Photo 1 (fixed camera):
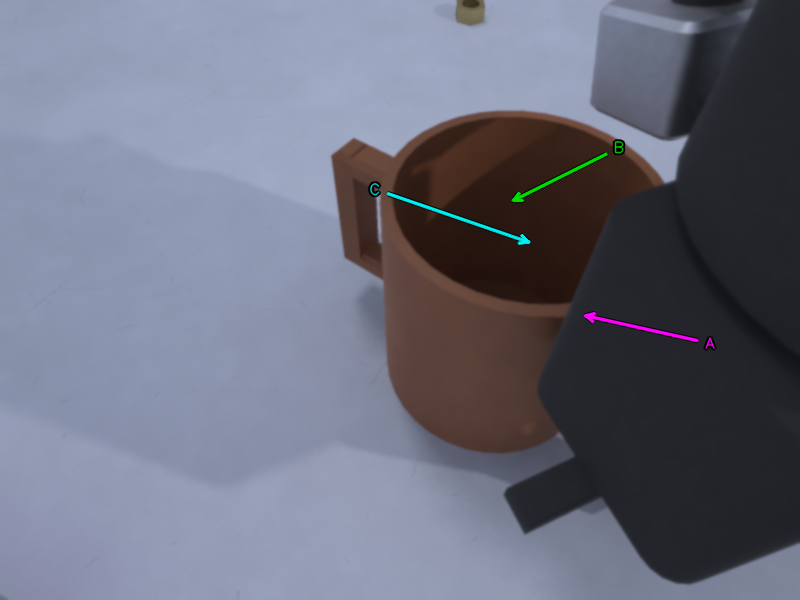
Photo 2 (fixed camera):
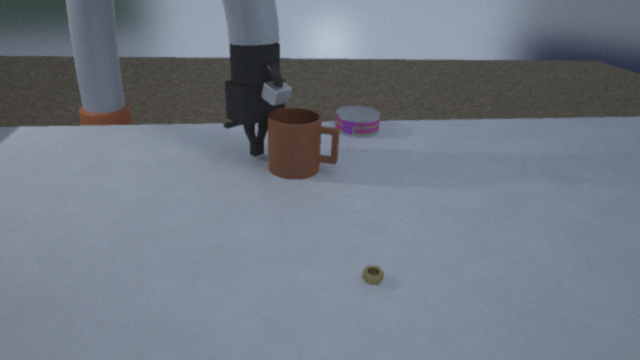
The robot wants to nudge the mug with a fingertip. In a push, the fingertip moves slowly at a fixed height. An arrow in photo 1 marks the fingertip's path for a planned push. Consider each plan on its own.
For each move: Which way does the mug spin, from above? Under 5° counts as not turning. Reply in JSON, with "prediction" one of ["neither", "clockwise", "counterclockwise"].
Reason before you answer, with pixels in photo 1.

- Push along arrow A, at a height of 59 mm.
Center of mass: (484, 295)
Path: (696, 340) to (585, 315)
Looking along the push, its line passes 17 mm left of the center of mass.
Pushing on the left turns it clockwise.
Answer: {"prediction": "clockwise"}

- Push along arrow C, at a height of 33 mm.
Center of mass: (484, 295)
Path: (388, 193) to (528, 241)
Looking along the push, its line passes 35 mm left of the center of mass.
Pushing on the left turns it clockwise.
Answer: {"prediction": "clockwise"}
